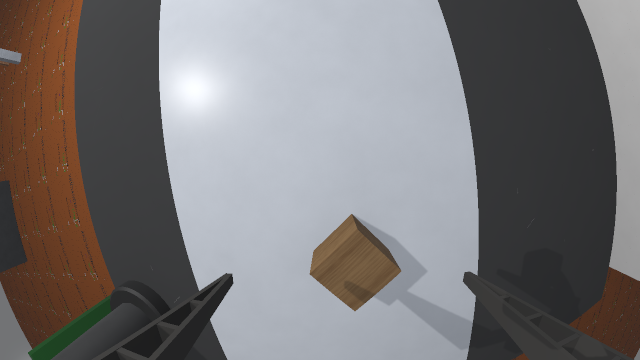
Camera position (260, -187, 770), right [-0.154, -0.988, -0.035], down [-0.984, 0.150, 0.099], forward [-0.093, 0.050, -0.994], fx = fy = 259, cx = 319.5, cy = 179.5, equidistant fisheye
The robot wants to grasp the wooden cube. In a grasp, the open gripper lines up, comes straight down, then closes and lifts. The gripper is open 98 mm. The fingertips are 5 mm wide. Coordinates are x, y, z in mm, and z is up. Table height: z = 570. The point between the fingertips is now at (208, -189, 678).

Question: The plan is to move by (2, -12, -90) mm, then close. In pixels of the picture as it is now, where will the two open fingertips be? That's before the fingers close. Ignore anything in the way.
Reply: (290, 218) and (421, 218)

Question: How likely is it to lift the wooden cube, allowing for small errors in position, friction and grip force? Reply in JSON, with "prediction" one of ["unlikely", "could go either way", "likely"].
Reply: {"prediction": "unlikely"}

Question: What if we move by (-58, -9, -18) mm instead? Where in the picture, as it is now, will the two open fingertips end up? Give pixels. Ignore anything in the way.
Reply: (288, 350) and (456, 341)

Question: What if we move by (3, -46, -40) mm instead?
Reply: (339, 231) and (496, 225)

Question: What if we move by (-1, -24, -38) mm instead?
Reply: (299, 245) and (469, 241)

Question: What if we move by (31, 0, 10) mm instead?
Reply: (203, 211) and (476, 213)
